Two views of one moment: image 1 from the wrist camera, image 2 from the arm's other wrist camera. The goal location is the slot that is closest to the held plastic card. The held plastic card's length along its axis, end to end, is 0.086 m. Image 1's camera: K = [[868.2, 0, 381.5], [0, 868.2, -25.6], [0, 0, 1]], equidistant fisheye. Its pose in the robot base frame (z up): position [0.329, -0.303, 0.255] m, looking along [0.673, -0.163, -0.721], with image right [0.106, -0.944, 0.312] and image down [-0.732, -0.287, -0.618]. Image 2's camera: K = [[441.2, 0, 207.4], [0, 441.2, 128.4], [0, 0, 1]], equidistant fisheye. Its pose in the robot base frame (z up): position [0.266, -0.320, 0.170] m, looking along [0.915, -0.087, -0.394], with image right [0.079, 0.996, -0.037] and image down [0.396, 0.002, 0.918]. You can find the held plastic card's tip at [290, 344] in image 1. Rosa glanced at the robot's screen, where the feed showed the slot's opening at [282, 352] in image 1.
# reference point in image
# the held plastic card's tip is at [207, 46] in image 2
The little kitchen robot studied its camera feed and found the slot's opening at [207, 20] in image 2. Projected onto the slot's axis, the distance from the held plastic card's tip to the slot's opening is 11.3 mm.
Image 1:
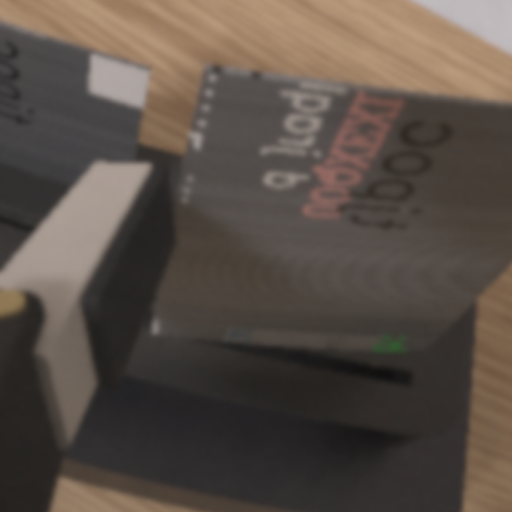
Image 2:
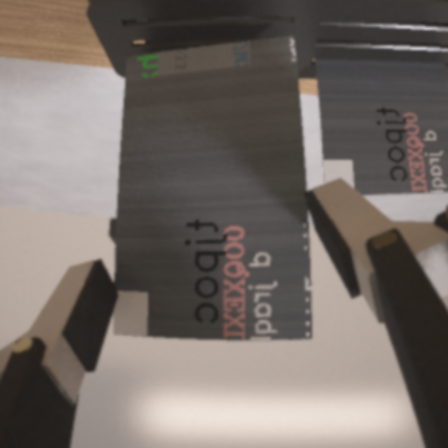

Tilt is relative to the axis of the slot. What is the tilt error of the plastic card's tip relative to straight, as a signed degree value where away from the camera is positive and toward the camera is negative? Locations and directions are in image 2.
-3°
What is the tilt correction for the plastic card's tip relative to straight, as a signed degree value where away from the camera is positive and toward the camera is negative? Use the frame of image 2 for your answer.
+3°
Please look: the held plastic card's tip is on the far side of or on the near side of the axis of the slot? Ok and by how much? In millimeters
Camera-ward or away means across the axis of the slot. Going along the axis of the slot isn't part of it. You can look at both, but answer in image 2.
near side, 1.6 mm
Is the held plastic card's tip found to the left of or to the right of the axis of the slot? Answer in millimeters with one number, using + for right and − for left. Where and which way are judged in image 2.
+0.6
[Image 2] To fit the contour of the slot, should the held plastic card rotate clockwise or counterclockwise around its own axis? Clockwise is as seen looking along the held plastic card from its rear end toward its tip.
clockwise
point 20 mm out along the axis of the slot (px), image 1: [306, 325]
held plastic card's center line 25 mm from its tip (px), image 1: [319, 298]
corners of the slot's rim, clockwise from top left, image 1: [150, 311], [412, 371], [411, 385], [147, 326]
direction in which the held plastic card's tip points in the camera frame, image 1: [-0.29, 0.67, 0.69]
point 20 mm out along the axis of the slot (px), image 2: [204, 72]
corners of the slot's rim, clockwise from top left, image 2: [122, 20], [293, 17], [292, 23], [124, 26]
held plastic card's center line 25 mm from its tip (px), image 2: [207, 121]
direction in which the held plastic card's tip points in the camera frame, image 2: [0.00, -0.94, 0.34]
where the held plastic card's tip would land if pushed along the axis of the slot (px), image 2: [208, 17]
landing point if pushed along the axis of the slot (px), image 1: [278, 358]
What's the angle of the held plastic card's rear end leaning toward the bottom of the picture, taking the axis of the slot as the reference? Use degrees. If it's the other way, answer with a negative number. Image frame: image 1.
-3
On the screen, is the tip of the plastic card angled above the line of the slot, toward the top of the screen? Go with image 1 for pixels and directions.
No
